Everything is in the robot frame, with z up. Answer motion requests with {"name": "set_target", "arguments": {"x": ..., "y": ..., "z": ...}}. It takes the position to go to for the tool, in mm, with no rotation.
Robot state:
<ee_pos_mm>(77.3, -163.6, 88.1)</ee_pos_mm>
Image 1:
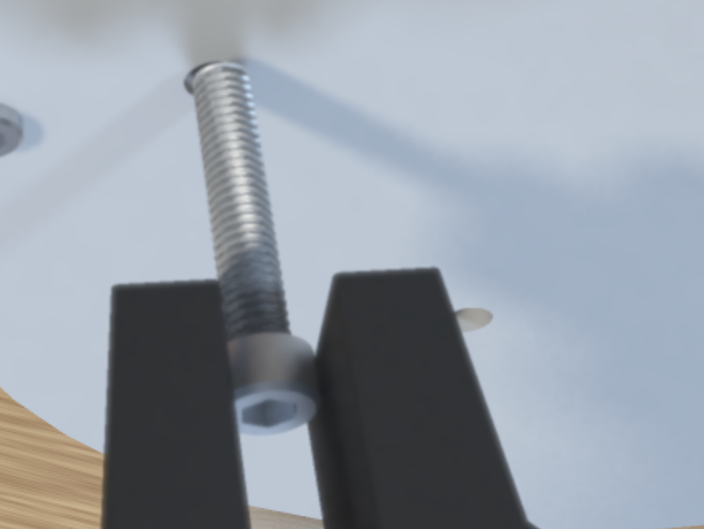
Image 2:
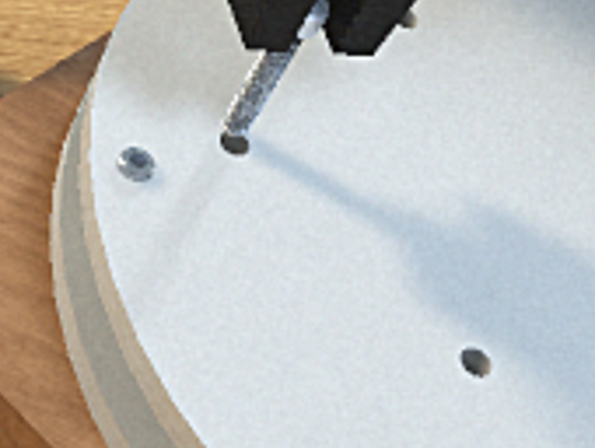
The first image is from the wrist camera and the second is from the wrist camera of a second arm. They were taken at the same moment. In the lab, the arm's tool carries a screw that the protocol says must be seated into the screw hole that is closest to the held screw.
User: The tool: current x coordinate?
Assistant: 77.3 mm

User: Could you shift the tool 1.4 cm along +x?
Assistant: {"name": "set_target", "arguments": {"x": 91.3, "y": -163.6, "z": 88.1}}
